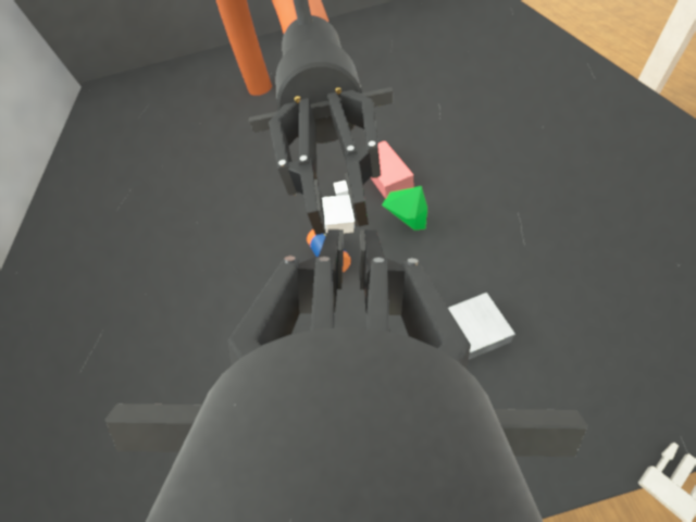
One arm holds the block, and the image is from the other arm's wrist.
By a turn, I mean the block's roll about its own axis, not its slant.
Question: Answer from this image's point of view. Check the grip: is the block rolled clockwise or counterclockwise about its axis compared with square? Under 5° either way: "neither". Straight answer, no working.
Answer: clockwise

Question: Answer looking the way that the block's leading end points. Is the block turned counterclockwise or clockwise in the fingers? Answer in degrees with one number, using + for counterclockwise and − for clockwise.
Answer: 9.1

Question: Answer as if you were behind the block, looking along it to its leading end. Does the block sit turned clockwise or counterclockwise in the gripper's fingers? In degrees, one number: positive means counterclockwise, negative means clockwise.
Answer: 9.1

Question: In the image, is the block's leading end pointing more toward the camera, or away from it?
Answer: toward
